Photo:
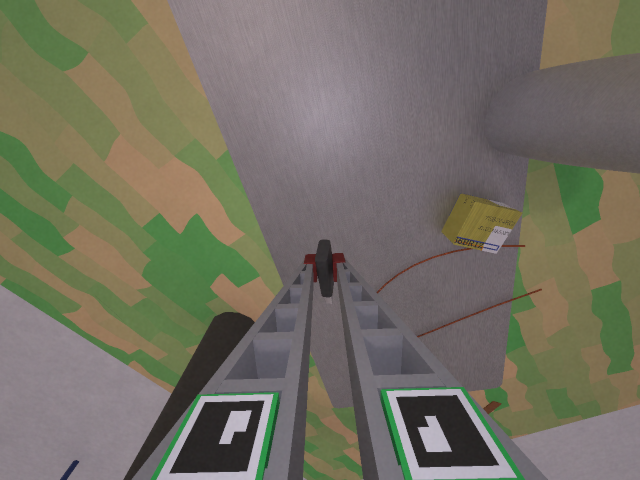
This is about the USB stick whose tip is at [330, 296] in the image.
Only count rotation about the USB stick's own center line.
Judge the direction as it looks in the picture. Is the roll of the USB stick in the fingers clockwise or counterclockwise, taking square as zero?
clockwise
